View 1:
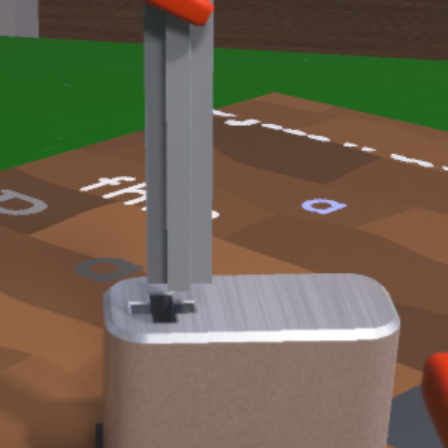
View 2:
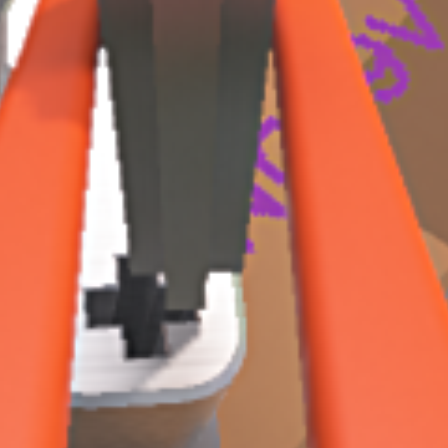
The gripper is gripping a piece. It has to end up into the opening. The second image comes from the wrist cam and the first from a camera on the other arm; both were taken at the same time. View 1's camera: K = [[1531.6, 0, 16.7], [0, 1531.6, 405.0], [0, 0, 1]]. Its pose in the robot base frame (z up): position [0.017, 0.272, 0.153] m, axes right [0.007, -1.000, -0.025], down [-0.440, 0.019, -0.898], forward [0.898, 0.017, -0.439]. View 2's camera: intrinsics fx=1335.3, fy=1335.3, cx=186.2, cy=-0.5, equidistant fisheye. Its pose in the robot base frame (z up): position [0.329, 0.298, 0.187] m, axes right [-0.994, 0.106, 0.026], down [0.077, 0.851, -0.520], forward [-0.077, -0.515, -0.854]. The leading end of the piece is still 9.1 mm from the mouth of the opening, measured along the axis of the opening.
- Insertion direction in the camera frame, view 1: [0.03, 0.85, 0.52]
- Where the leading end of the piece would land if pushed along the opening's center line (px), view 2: (178, 281)
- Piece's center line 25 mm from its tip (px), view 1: (179, 164)
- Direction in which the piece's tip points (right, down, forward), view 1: [0.05, 0.91, 0.41]

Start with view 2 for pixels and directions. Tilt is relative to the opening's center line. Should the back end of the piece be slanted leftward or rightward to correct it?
It should be slanted rightward.
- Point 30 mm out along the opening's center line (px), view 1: (166, 178)

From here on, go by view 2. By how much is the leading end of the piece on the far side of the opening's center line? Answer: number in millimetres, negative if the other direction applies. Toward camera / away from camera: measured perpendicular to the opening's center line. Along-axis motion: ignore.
4.5

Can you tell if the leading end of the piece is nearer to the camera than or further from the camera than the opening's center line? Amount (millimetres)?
4.5 mm further
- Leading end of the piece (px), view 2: (186, 255)
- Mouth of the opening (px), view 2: (141, 304)

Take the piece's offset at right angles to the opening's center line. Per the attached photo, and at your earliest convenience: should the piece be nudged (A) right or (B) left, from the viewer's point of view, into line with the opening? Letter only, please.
B

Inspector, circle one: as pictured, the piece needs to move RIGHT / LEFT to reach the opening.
Left

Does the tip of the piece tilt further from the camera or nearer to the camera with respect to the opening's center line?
Further

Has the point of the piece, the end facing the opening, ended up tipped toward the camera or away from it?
Away from it
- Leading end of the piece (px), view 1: (179, 279)
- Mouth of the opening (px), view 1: (162, 307)
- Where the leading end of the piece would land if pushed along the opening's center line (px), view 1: (178, 317)
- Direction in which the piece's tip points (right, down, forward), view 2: [0.00, 0.50, 0.87]
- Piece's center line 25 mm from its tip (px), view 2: (186, 178)
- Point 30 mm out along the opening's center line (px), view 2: (164, 214)
